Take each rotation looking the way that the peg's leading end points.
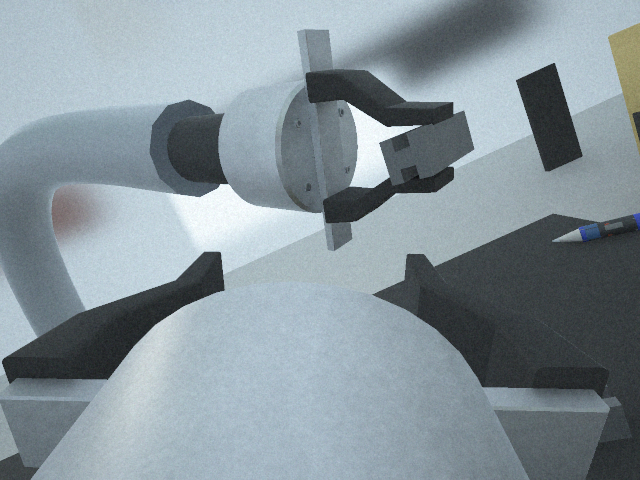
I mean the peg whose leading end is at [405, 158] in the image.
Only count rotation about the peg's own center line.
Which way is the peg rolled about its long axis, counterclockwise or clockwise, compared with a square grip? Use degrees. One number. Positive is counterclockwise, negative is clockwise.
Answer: -15
